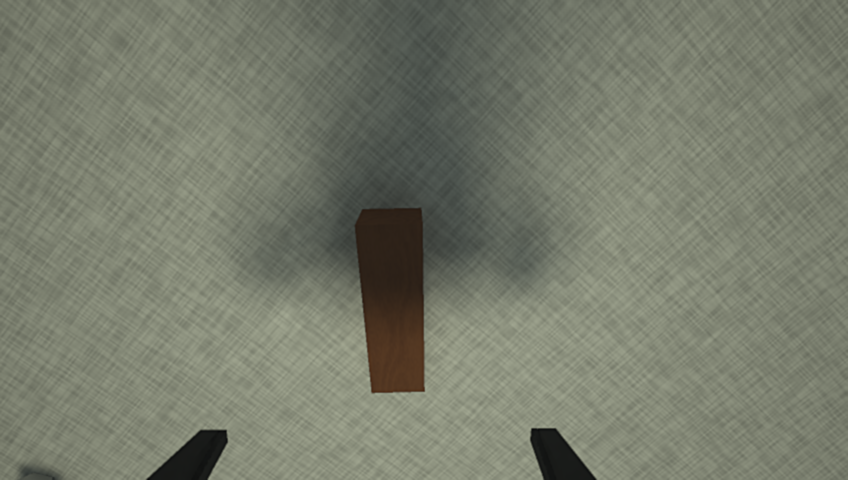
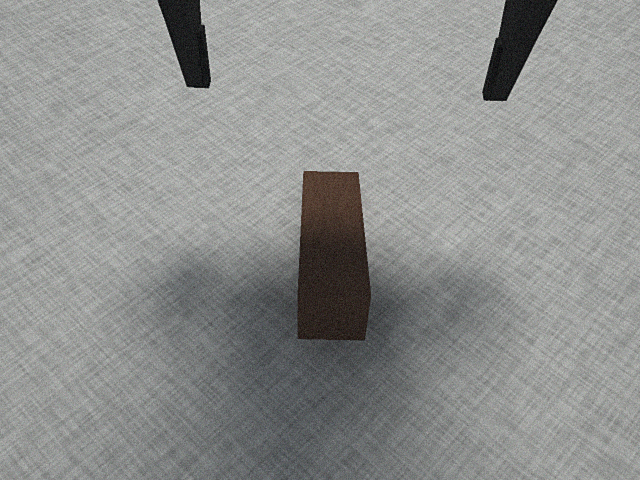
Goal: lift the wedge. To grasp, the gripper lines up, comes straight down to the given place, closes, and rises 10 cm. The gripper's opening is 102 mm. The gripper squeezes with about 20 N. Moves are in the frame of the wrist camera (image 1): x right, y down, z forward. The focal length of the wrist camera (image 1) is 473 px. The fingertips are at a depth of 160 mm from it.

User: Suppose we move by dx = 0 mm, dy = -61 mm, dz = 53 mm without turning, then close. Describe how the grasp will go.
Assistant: It's held firmly, and lifts cleanly.

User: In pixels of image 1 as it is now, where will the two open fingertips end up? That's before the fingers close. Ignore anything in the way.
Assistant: (277, 250) and (503, 251)

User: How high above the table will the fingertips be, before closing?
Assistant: 7 mm

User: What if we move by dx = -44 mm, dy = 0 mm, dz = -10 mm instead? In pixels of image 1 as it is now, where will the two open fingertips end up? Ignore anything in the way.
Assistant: (75, 448) and (400, 446)

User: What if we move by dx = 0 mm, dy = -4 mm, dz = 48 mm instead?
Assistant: (273, 380) and (505, 380)

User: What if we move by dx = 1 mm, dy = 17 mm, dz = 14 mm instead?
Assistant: (246, 465) and (523, 463)
